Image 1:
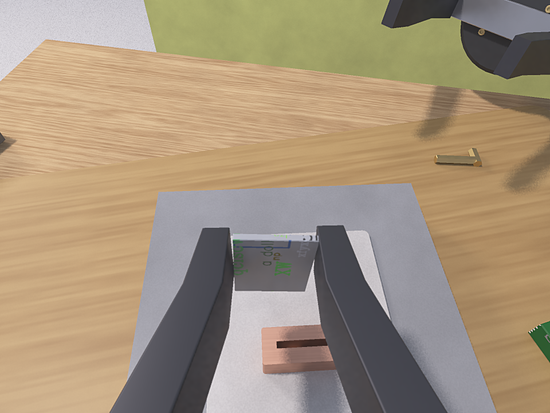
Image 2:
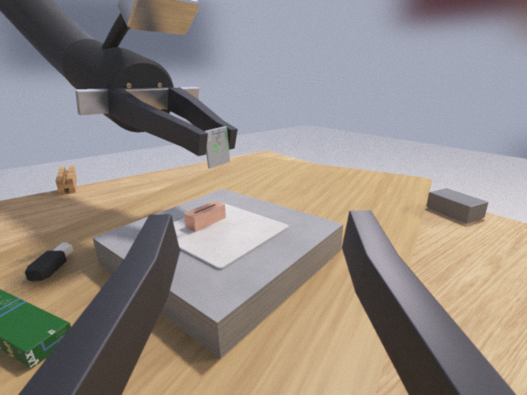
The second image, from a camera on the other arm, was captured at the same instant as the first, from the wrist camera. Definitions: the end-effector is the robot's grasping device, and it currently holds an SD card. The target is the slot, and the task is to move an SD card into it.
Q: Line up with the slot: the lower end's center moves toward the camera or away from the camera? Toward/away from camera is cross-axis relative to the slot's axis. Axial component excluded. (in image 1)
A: Toward

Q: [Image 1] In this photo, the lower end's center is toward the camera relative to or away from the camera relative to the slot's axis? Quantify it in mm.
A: 3.6 mm away

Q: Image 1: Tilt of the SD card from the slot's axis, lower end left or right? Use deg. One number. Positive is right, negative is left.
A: -2.7

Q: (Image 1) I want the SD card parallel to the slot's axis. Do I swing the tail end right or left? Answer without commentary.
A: Left

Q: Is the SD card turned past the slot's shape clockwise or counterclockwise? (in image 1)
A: clockwise

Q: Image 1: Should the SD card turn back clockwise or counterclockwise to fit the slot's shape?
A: counterclockwise

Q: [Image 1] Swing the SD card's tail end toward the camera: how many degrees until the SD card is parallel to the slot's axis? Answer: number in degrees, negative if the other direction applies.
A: +0.6

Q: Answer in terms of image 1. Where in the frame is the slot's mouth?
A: [306, 343]

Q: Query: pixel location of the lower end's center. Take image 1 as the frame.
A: [269, 288]

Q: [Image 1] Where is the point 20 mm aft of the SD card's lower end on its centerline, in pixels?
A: [273, 259]

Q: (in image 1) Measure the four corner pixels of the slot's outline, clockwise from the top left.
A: [276, 341], [335, 337], [336, 345], [276, 348]

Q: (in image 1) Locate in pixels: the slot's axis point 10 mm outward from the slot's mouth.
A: [308, 334]

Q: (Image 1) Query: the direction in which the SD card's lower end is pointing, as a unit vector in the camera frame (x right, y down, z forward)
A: [-0.06, 0.62, 0.78]

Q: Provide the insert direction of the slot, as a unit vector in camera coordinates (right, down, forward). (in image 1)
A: [-0.02, 0.61, 0.79]

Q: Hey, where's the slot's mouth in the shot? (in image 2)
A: [205, 208]

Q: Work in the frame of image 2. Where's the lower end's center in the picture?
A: [219, 165]

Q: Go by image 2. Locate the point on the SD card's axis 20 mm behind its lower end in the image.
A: [216, 142]

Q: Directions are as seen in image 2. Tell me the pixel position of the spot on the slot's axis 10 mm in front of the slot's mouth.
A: [204, 198]

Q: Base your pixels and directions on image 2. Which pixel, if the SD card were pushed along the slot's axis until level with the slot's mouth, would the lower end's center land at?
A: [222, 205]

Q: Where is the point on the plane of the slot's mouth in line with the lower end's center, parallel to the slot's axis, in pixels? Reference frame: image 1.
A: [269, 329]
